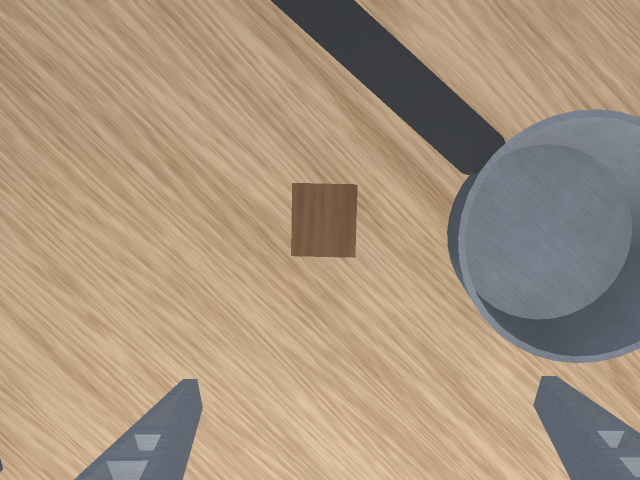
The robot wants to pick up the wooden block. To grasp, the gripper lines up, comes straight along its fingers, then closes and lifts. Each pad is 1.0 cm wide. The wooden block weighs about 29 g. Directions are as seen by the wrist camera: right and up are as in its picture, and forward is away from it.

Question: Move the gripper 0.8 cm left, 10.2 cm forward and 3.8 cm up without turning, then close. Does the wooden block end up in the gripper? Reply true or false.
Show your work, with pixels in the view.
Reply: Open fingertips: (245, 238) and (410, 236)
Their height above the table: 3.8 cm
Way in: clear.
The fingers overlap it by 0.8 cm from their tips.
Width at the pads: 3.0 cm
Once gripped, the pads press on it head-on.
Weight: about 29 g
Center of mass: (324, 218)
The pads can hold that.
Answer: true

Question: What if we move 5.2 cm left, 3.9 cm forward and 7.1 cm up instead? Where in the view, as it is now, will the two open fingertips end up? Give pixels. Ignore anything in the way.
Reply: (81, 142) and (320, 138)
